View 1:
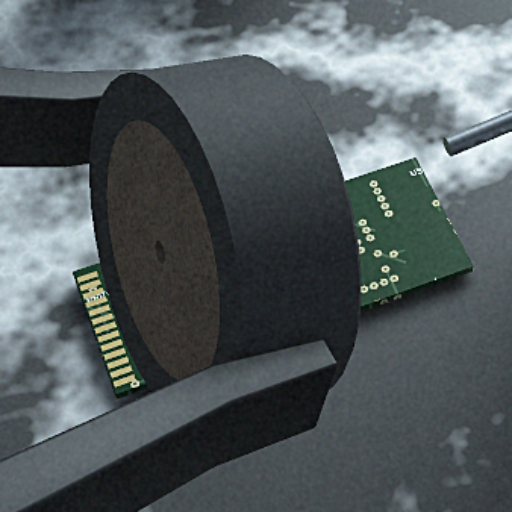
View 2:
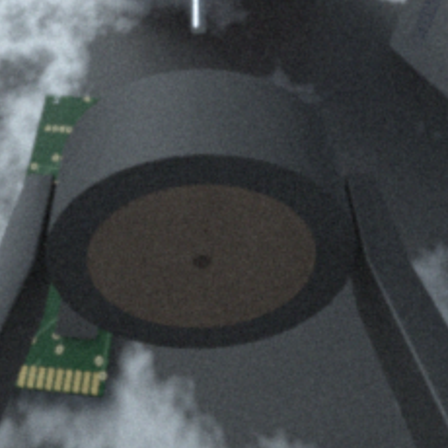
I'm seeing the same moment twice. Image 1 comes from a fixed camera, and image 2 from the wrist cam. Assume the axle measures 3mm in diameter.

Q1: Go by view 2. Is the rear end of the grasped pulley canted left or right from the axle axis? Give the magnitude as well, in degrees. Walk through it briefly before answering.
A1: Leading end at (198, 168)
10 mm back along its center line: (200, 217)
If it were straight, that would be at (198, 226)
The difference has a component of 1.4 px right
At about 5.77 px/mm, that's 1.4 / 5.77 = 0.2 mm
Its rear end leans asin(0.2 / 10) = 1° that way, so its leading end points left
Final answer: 1° right

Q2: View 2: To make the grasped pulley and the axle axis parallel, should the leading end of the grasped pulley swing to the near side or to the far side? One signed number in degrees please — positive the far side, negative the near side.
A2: -18

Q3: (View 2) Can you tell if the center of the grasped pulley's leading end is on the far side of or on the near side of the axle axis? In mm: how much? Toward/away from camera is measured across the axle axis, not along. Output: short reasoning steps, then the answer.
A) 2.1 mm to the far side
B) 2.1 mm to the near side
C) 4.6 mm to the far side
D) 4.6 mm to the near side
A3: View 2: leading end at (198, 168), axle at (198, 29)
View 1: leading end at (276, 226), axle at (447, 147)
Let g be the gap along the axis, d the offset away from view 2's camera, and s the offset to the right in view 2
s ≈ -0.2 mm
In view 2 it looks 24.9 mm out along the axis: 0.85 g + 0.52 d = 24.9
In view 1 it looks 1.1 mm across the axis (down is positive): 0.6 d + 0.8 s = 1.1
Solving: g = 28.0 mm, d = 2.1 mm
Final answer: A
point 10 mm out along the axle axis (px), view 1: (387, 172)
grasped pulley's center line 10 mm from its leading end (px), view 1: (212, 240)
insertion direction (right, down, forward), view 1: [0.86, -0.37, 0.35]
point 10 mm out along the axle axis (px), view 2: (198, 73)
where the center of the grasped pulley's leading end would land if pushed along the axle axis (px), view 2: (197, 34)
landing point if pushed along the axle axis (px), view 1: (447, 155)

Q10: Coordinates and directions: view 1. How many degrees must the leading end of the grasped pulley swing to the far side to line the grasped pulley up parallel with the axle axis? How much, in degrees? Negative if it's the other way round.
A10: -15

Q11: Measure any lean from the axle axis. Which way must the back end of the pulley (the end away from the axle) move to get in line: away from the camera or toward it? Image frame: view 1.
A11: Away from the camera

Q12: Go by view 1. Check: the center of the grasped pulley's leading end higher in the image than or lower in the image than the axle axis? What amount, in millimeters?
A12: 1.1 mm lower

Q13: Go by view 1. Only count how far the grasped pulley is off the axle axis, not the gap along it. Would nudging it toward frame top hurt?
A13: No
